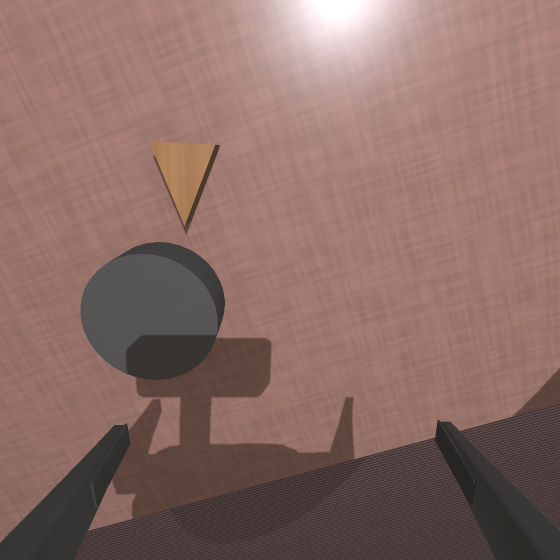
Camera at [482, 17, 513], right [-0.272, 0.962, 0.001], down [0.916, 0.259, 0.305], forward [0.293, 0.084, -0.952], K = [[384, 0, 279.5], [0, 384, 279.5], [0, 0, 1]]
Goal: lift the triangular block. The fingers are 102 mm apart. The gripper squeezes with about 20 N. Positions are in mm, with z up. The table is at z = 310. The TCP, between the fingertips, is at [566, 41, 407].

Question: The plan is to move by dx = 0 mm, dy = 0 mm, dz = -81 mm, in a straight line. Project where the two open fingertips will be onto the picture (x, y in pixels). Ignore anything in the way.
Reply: [185, 329] and [376, 327]

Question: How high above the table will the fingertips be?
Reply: 15 mm

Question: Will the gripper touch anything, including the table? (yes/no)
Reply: yes
